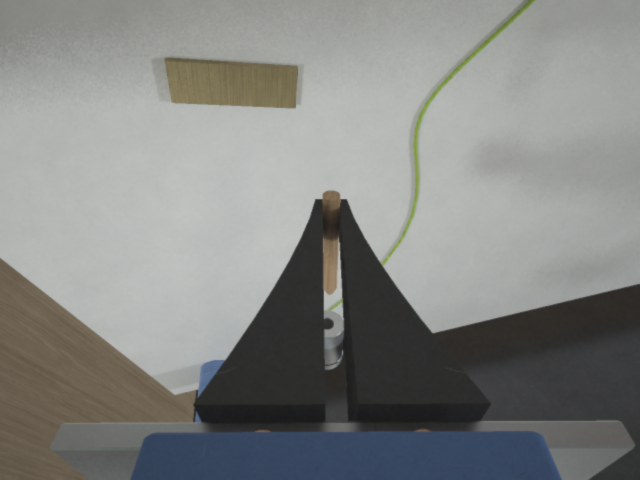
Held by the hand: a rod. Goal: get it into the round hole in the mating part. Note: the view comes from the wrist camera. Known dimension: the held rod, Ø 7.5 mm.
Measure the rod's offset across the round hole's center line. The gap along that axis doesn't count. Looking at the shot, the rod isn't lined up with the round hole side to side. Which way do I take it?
Left
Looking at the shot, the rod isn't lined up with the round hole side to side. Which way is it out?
Right
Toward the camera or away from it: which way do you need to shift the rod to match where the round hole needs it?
Away
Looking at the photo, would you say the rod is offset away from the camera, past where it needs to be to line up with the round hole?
No
